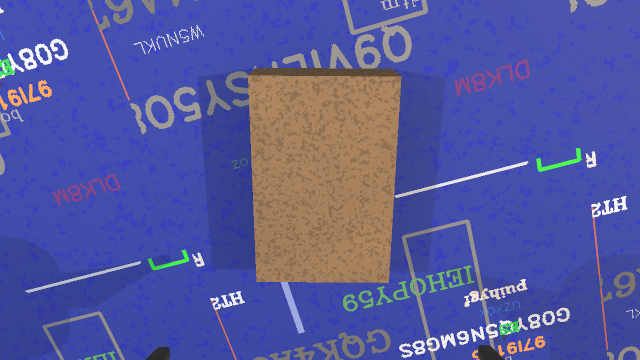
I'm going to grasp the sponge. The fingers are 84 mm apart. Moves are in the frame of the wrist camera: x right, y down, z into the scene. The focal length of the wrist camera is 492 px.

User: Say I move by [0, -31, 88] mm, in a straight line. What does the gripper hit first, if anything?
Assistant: Nothing
